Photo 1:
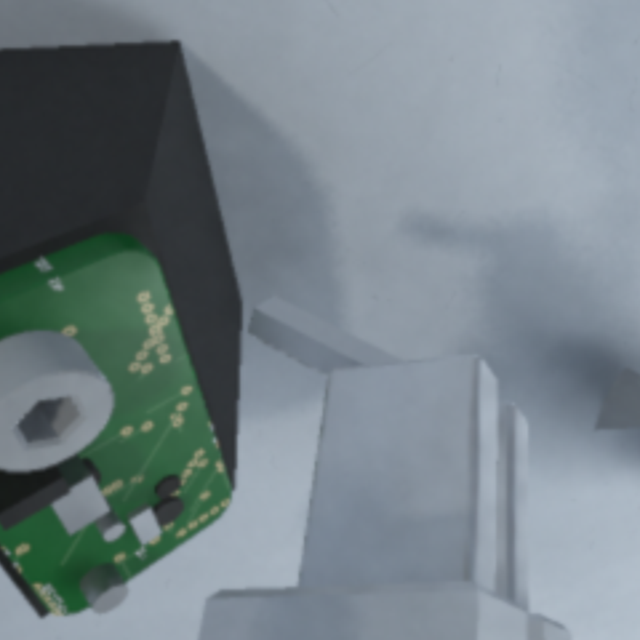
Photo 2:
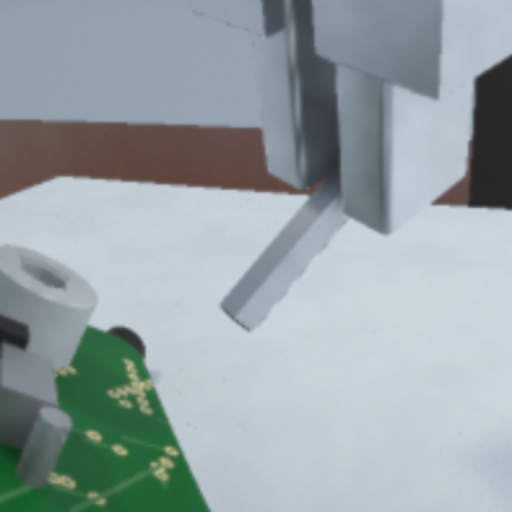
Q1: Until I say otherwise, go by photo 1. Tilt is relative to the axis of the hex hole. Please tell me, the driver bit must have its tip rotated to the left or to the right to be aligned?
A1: To the right.

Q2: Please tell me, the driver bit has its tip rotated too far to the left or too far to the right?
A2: Too far to the left.

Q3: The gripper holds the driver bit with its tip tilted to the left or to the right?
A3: The tip is tilted to the left.

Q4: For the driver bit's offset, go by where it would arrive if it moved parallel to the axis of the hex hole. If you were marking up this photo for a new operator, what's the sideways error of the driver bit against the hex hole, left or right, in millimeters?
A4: Right, 33 mm

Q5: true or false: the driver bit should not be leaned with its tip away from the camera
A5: false

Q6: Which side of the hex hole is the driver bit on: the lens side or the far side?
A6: the far side
